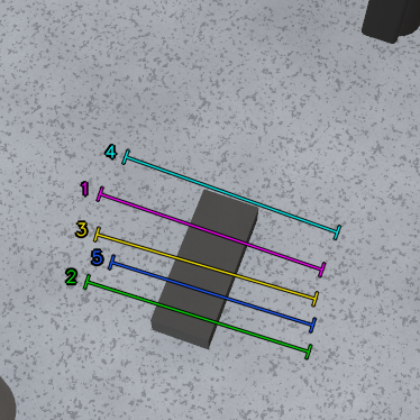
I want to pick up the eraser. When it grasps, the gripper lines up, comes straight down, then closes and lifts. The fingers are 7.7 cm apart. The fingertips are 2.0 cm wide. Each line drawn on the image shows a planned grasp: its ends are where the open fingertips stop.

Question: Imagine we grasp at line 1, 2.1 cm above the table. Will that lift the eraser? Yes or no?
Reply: No
